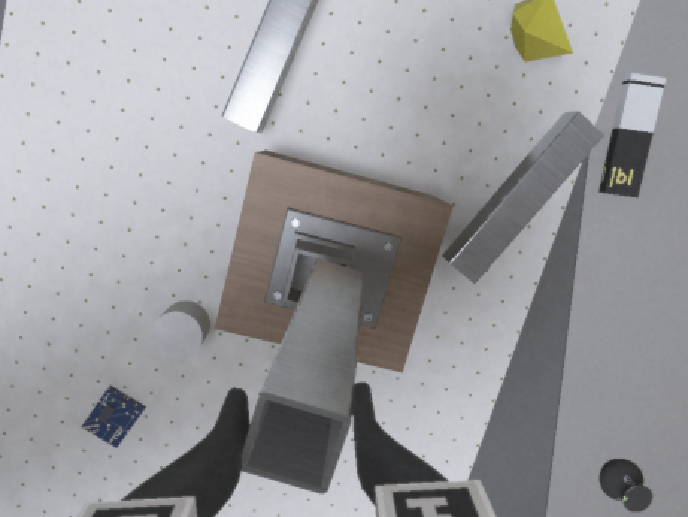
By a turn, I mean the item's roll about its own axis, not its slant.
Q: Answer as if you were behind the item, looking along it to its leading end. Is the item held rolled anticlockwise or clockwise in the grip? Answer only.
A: clockwise
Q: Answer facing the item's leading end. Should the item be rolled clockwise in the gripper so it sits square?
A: yes
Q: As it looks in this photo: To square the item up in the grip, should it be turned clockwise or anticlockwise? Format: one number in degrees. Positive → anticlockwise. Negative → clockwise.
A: +19
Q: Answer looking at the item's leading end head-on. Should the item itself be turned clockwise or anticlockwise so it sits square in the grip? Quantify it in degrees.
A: 19 deg clockwise
